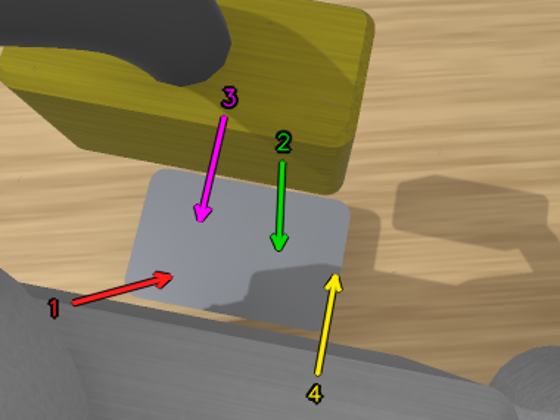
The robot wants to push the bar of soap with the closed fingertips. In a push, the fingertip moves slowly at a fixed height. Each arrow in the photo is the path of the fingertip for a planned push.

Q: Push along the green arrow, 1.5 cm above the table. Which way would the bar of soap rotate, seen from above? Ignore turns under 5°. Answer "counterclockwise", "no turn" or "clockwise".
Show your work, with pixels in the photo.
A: The push goes from (282, 162) to (278, 248).
In the photo, it goes mostly down.
The center of mass is at (243, 253).
The push's line passes right of the center of mass.
Pushing down, right of the center of mass, turns it clockwise.
Answer: clockwise
